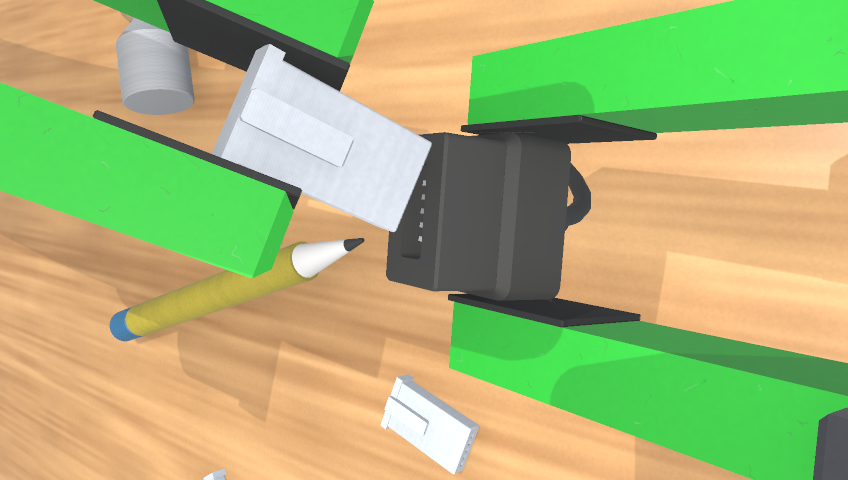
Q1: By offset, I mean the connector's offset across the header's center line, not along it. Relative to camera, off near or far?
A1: Near

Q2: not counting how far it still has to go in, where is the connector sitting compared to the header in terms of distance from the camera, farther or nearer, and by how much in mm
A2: nearer, 2.8 mm

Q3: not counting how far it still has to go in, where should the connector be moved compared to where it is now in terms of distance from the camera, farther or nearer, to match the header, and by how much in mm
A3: farther, 2.8 mm

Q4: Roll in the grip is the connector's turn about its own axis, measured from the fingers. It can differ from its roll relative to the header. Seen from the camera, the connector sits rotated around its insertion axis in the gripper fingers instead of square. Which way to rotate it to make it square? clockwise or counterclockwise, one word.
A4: counterclockwise

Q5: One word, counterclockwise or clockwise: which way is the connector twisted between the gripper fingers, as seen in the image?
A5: clockwise

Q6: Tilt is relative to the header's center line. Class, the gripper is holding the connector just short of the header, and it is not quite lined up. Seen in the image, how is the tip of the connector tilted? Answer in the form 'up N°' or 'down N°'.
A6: down 18°

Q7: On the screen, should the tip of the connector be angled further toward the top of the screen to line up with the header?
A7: Yes

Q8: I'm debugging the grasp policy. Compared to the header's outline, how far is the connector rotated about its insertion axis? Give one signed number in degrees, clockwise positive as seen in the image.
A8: 6°

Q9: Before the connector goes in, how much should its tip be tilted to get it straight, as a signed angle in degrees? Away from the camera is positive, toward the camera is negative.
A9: +3°

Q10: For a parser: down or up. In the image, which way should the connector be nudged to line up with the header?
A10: down

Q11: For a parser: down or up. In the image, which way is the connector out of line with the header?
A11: up
